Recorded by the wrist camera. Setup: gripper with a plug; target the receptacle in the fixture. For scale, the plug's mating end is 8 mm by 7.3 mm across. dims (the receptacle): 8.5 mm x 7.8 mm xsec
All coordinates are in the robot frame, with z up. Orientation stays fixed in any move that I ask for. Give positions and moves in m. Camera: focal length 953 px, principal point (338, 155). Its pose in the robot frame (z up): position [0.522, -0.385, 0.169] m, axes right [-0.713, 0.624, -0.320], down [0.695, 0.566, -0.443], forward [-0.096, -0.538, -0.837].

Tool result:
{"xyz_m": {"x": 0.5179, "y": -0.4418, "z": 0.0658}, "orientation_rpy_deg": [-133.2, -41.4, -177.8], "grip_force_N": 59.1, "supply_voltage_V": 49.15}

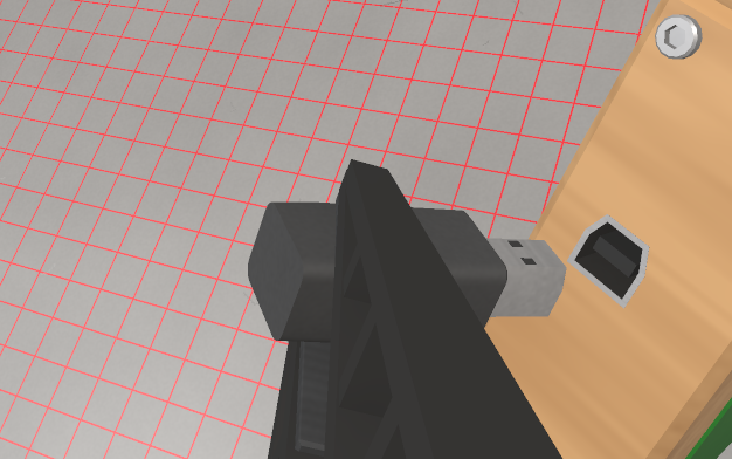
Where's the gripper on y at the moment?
-0.4418 m
